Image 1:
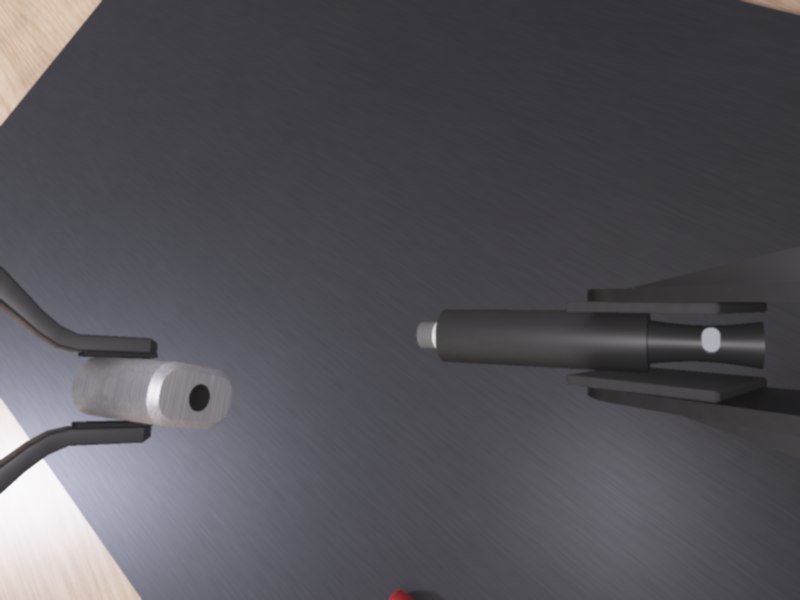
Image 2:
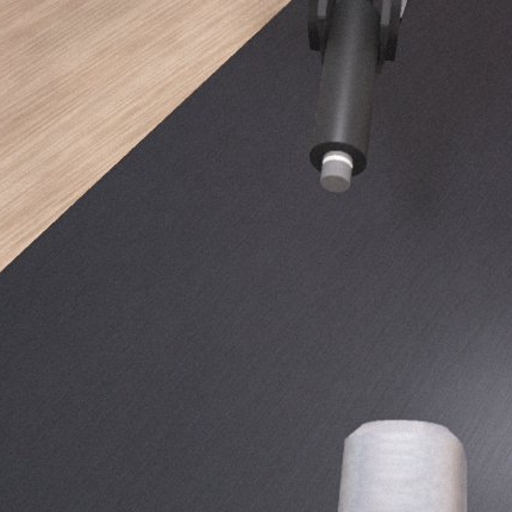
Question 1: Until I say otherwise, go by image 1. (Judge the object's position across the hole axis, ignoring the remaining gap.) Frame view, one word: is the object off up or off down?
up

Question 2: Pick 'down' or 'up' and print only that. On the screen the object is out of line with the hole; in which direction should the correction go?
down

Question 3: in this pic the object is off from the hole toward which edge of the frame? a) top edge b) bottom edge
a

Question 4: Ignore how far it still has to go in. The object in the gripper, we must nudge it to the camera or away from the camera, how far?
To the camera, 12.3 mm.
